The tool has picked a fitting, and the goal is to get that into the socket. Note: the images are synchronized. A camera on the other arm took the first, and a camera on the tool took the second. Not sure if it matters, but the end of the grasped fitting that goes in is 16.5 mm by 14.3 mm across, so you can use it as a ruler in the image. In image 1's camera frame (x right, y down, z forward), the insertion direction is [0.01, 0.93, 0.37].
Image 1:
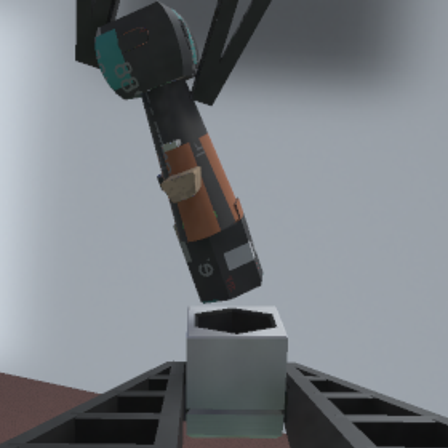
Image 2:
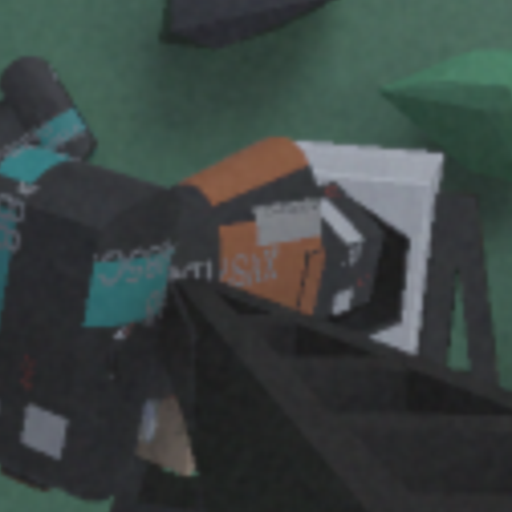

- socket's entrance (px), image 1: (234,320)
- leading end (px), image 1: (233,290)
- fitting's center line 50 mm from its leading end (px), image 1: (155,63)
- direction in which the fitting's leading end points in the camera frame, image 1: [0.35, 0.88, 0.32]
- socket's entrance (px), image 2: (328,272)
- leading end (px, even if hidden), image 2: (323,248)
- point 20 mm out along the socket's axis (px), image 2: (306,311)
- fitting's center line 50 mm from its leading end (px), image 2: (77,320)
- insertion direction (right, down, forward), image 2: [0.30, -0.23, 0.93]
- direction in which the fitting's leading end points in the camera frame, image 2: [0.61, -0.16, 0.77]
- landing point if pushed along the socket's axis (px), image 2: (329,238)
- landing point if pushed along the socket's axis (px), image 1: (232,315)

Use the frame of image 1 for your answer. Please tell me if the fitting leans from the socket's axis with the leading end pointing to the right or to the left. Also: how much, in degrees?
right, 20°

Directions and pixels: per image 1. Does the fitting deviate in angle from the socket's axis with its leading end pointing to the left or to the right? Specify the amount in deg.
right, 20°

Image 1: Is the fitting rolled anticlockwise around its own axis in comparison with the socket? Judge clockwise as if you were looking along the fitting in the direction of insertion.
no

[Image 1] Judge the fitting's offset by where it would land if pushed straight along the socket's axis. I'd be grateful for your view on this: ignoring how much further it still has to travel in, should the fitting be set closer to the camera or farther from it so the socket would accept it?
closer

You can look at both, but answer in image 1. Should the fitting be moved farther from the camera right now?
No
